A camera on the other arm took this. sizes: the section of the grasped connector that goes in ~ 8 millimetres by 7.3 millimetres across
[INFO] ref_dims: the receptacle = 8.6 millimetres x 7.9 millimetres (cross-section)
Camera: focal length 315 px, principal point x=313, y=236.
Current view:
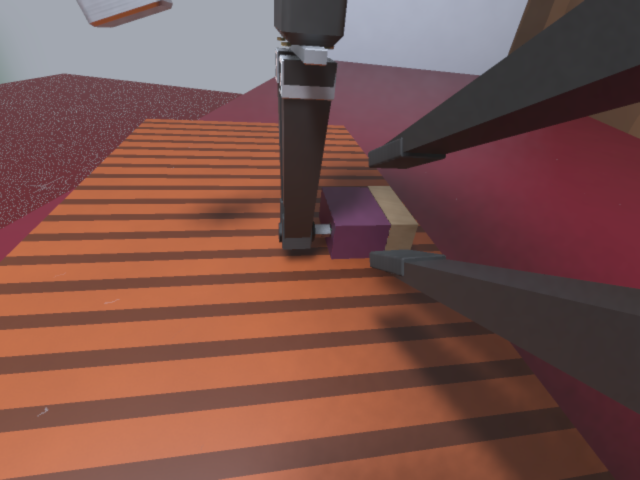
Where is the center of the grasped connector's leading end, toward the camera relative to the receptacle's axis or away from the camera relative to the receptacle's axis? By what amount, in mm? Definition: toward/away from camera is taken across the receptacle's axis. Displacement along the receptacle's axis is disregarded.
Unclear from this view: somewhere between 5.0 mm toward and 11.0 mm away. A closer look or another angle would help.
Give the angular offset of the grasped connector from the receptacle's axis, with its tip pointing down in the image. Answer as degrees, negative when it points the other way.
-0.6
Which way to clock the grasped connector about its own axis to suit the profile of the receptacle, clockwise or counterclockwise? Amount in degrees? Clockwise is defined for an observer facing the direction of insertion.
Hard to tell from this view: somewhere between 0.0 degrees and 45.0 degrees counterclockwise. I'd look again from closer, or from another side.
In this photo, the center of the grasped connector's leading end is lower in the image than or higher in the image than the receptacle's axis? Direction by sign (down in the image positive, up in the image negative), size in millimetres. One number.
1.1
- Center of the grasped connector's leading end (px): x=329, y=231
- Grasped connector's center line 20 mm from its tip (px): x=303, y=231
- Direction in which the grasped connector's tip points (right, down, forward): [0.99, -0.03, 0.16]
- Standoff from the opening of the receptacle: 0.9 mm
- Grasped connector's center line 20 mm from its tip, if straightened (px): x=303, y=231
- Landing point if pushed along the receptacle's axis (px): x=330, y=231
